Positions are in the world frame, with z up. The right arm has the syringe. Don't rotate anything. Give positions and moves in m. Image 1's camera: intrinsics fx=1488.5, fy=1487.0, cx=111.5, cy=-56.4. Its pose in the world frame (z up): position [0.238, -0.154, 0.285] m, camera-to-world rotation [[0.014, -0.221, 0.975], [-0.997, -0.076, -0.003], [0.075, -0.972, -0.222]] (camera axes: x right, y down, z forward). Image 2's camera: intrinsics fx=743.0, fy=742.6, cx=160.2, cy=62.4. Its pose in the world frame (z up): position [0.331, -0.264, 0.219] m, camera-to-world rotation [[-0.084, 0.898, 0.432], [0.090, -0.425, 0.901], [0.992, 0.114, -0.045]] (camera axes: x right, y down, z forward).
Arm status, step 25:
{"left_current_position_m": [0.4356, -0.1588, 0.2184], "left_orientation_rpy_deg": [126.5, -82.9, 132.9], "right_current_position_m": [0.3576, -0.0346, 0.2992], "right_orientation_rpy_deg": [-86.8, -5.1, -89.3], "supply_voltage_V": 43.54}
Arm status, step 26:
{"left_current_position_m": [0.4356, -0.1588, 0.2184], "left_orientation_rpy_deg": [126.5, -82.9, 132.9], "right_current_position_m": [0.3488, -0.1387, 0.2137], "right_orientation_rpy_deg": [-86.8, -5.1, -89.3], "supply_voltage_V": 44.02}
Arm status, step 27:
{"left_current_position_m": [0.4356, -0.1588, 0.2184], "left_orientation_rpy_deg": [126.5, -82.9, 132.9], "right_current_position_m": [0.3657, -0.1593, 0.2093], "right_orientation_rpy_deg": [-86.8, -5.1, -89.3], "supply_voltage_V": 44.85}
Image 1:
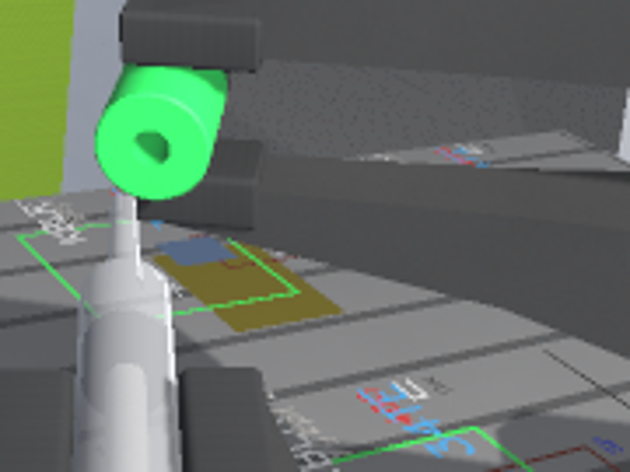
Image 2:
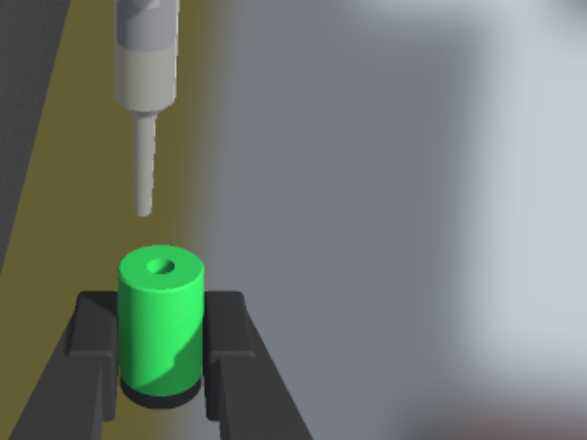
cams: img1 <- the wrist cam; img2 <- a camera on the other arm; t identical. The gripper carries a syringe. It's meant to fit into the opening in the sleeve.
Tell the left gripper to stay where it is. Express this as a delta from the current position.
[0.0000, 0.0000, 0.0000]
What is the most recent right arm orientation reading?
[-86.8, -5.1, -89.3]
